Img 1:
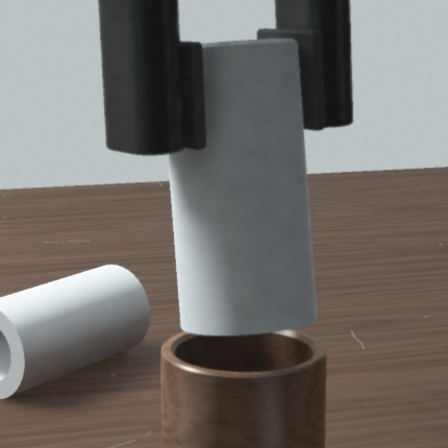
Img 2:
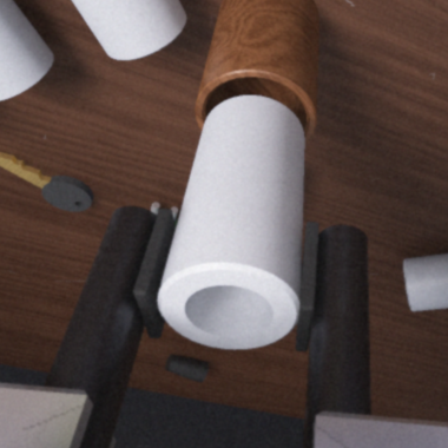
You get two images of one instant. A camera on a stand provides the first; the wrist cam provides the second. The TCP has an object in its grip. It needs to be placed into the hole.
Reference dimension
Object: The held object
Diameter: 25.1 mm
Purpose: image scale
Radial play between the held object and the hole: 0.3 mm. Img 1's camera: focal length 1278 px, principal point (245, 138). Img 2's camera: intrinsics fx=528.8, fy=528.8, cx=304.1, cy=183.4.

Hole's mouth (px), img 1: (243, 347)
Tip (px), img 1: (249, 321)
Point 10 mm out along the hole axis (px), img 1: (244, 295)
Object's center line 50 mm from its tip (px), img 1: (228, 49)
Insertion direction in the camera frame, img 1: [-0.01, 0.99, 0.16]
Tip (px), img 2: (254, 138)
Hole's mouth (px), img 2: (255, 119)
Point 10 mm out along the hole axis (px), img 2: (252, 148)
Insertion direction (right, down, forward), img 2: [0.04, -0.76, 0.65]
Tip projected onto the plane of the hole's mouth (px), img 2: (256, 124)
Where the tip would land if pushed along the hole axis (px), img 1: (249, 349)
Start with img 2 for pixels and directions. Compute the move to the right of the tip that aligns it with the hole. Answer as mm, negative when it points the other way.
-0.2
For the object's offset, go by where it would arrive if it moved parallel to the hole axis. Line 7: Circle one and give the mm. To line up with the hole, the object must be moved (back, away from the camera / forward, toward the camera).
Forward, toward the camera, 1.5 mm
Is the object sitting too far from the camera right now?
Yes
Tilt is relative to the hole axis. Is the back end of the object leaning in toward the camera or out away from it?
toward
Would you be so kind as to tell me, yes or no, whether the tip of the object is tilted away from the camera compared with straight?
Yes
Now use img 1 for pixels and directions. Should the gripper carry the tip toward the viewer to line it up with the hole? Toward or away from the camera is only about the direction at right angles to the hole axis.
No
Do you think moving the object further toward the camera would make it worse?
Yes
